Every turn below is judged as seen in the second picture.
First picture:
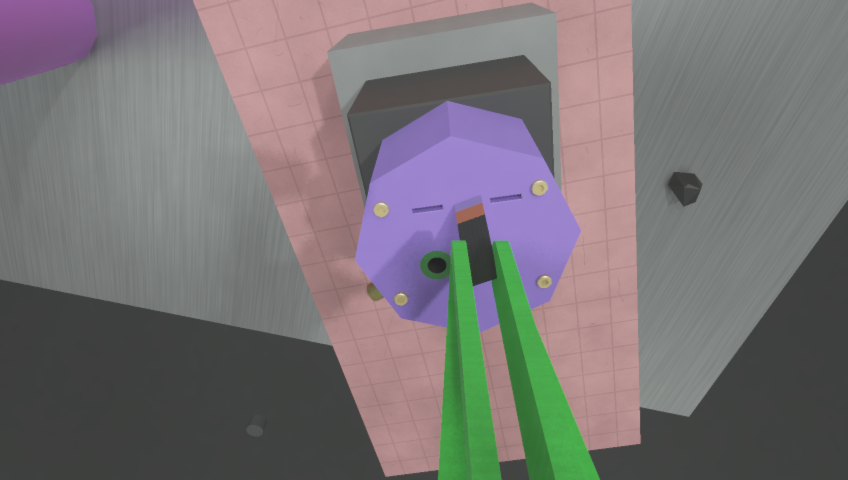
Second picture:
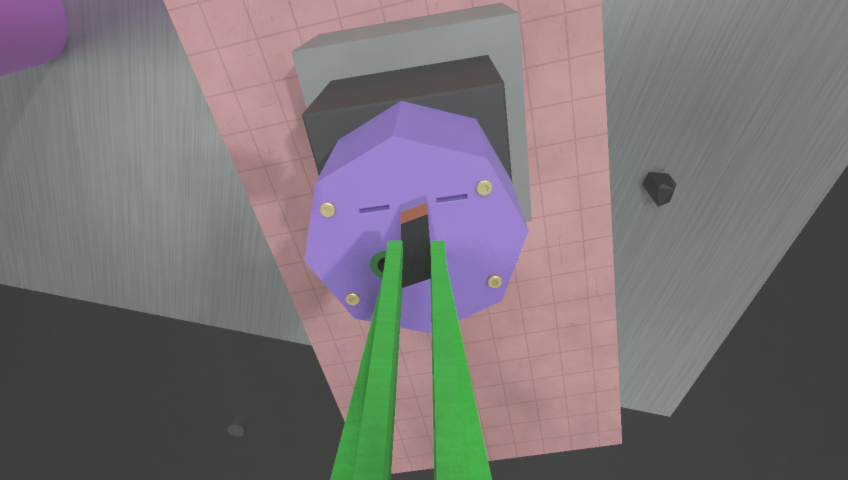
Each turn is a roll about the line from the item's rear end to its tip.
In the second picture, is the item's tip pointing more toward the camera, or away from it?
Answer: away
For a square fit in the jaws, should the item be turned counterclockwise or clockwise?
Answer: clockwise
